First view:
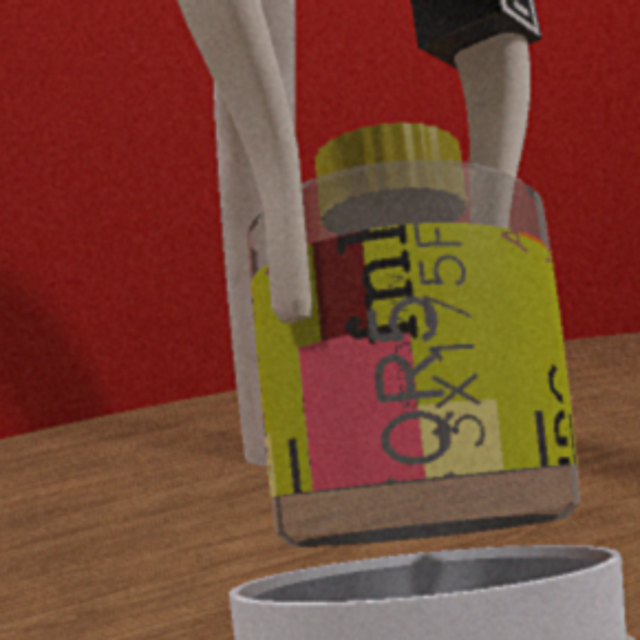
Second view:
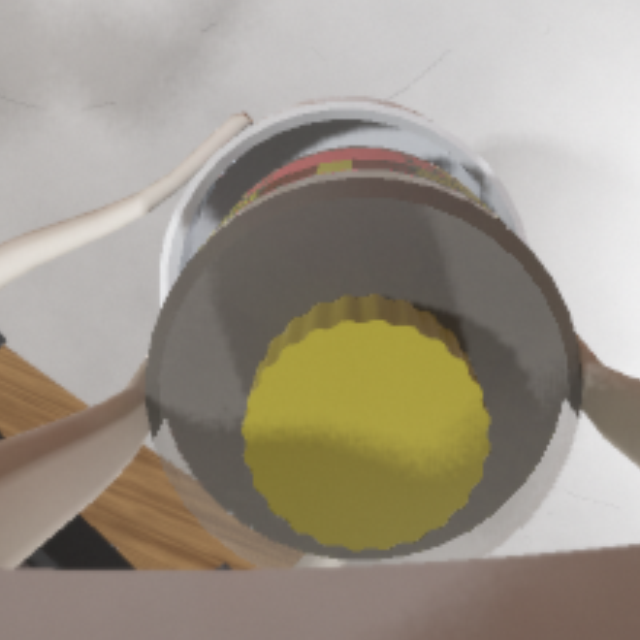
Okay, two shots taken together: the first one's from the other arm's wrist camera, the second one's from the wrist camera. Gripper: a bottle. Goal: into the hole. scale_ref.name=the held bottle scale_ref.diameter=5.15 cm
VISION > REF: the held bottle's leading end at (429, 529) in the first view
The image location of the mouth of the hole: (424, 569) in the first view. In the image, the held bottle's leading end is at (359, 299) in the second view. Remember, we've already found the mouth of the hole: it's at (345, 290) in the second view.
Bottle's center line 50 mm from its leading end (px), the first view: (397, 242)
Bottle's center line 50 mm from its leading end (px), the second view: (364, 389)
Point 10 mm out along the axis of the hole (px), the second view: (345, 303)
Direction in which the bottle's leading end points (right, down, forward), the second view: [0.03, -0.12, 0.99]
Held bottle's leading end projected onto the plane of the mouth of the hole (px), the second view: (359, 290)
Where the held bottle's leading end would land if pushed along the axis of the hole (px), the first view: (433, 567)
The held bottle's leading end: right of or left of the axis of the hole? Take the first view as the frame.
Right
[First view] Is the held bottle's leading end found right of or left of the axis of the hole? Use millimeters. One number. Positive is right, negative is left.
2
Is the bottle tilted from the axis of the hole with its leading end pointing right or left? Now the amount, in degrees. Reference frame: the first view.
0°
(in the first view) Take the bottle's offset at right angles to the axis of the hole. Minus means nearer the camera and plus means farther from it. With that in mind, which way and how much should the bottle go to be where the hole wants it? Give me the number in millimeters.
-2 mm
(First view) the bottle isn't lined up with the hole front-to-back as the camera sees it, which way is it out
back, away from the camera
